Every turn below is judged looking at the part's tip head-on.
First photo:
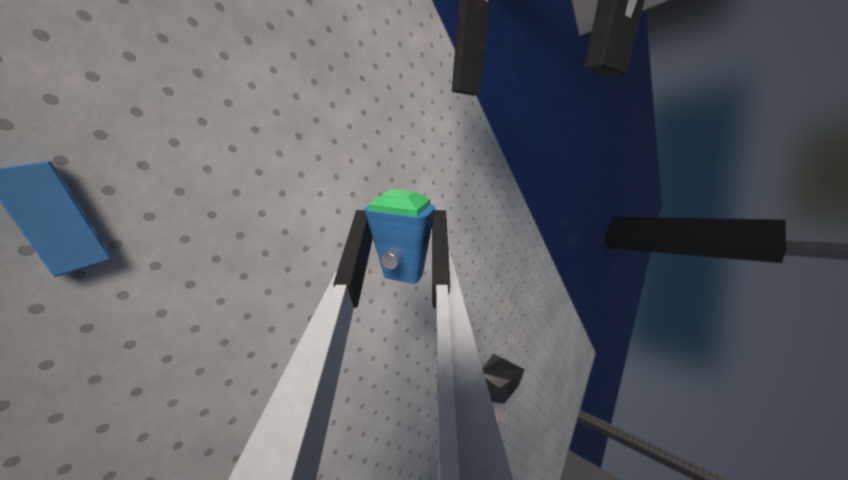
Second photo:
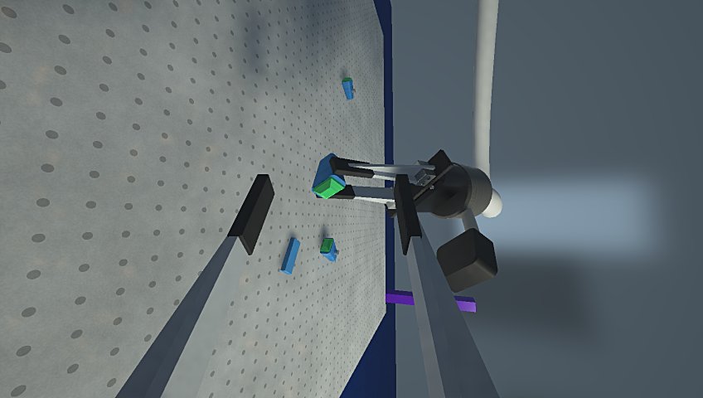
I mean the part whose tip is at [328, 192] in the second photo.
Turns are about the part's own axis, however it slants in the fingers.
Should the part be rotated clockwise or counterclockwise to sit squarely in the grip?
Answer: Counterclockwise
